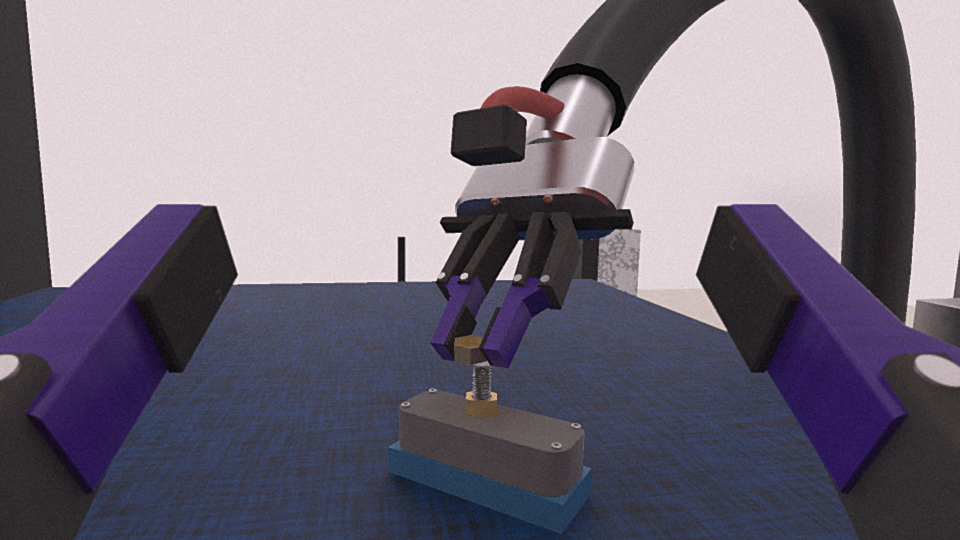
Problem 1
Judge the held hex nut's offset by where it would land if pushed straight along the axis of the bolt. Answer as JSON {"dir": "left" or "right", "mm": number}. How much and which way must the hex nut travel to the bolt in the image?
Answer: {"dir": "right", "mm": 5.8}
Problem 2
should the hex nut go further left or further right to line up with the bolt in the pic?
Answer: further right
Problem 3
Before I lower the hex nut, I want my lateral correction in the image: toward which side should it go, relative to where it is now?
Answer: The right.
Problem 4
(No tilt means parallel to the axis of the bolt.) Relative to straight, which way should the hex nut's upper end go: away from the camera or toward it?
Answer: Its upper end should go away from the camera.
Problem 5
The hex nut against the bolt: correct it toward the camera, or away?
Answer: away
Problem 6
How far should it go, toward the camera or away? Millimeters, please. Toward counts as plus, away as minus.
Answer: -11.1 mm
